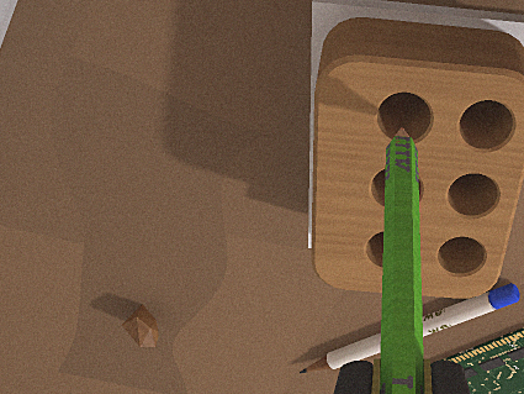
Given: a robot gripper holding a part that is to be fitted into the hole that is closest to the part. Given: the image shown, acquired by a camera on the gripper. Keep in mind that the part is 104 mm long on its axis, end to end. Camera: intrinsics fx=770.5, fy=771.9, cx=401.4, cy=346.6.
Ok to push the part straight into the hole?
Yes. It's lined up and straight, so slide it straight in.
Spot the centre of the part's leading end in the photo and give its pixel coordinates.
(401, 129)
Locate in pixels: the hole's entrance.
(403, 119)
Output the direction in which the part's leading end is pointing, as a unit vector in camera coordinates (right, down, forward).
[0.00, -0.70, 0.71]
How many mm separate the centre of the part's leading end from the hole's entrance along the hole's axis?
2.7 mm
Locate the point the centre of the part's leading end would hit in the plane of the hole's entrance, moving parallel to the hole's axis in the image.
(401, 123)
